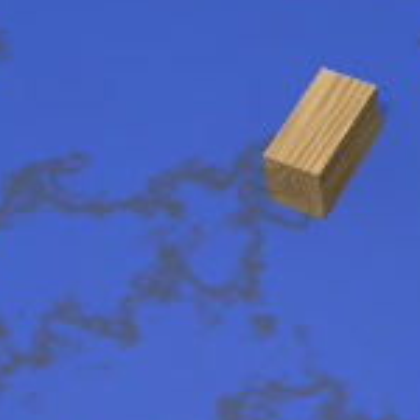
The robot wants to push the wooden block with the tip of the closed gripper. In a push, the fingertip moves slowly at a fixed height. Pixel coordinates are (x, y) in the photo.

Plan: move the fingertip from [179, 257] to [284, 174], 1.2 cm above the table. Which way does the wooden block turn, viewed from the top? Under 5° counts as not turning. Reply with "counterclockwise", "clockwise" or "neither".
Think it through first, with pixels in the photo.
In the photo, it goes mostly right.
The center of mass is at [323, 143].
The push's line passes through the center of mass.
Pushing right, through the center of mass, slides it with almost no turn.
Answer: neither
